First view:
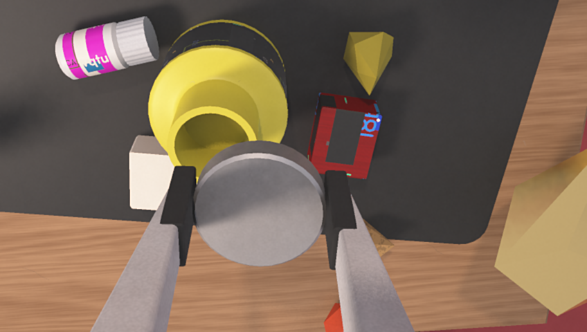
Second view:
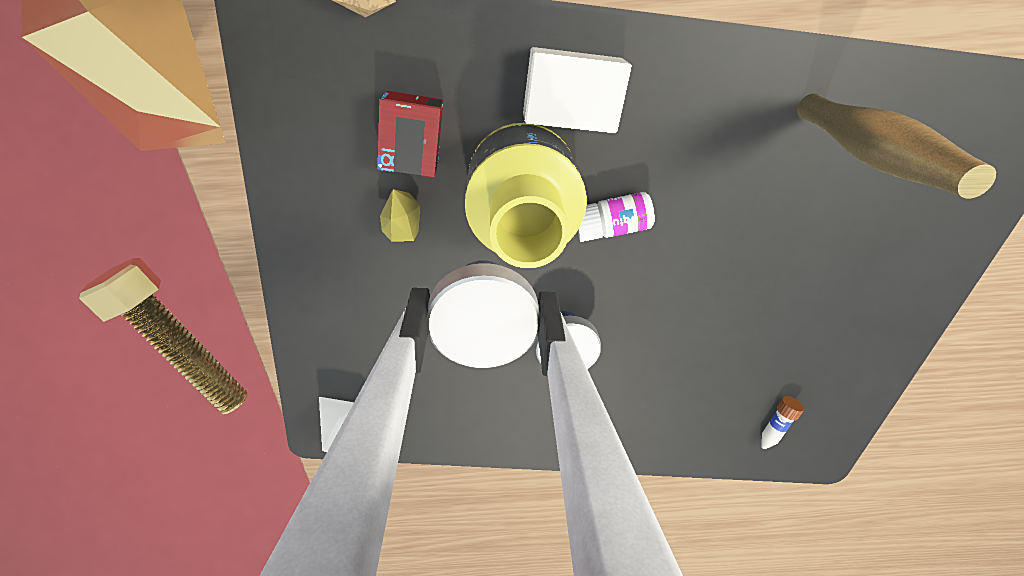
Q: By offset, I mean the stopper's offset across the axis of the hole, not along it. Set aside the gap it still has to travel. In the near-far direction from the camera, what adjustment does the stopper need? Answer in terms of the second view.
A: Move it nearer the camera.
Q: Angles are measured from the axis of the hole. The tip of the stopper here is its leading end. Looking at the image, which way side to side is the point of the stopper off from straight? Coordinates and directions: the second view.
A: Left
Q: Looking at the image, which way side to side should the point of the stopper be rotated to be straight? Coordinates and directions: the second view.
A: Right
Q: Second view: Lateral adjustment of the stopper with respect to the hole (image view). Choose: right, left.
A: Right
